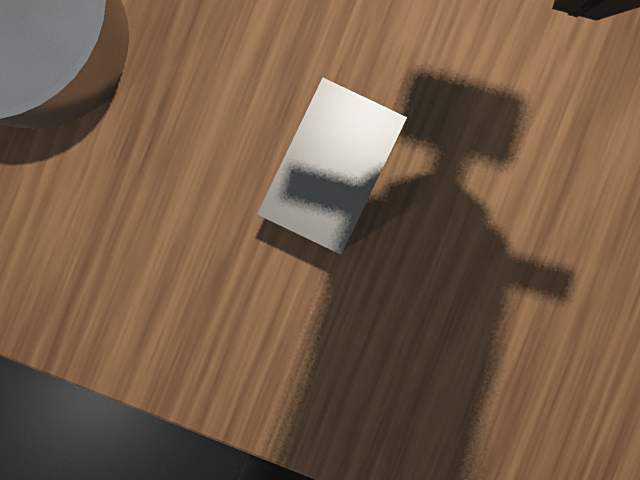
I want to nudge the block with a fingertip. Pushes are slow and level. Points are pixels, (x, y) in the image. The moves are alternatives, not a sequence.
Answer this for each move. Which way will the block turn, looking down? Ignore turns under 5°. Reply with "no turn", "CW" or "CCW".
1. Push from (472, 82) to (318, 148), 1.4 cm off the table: CCW
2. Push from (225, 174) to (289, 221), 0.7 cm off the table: CCW
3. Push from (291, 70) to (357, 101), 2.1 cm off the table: CW
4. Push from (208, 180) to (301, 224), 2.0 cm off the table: CCW
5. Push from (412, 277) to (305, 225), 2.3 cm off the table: CW
